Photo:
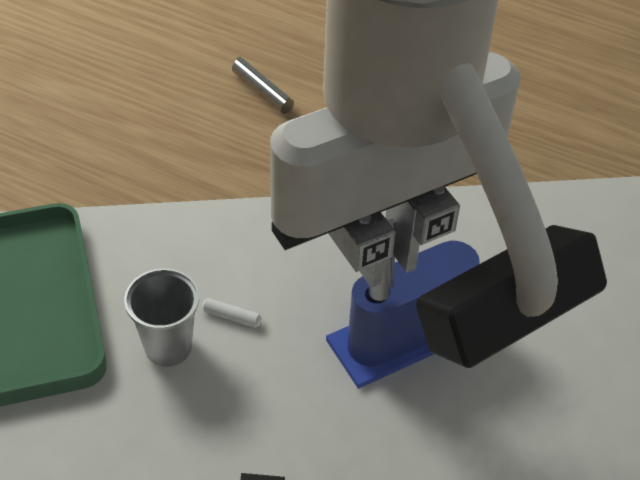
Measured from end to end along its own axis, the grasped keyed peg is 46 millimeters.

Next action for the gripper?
Tilt the grasped keyed peg's tail end 3° to the right and 2° further from the camera, pivoting on its leading end. Turn it 3° clockwise, as seen from its tail end. Move the grasped keyed peg 2 mm to the left and 4 mm further from the camera. Then guide it straight in.

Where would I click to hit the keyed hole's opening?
(376, 294)

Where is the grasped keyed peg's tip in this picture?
(379, 291)

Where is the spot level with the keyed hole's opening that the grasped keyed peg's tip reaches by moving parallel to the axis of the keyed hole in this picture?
(378, 301)
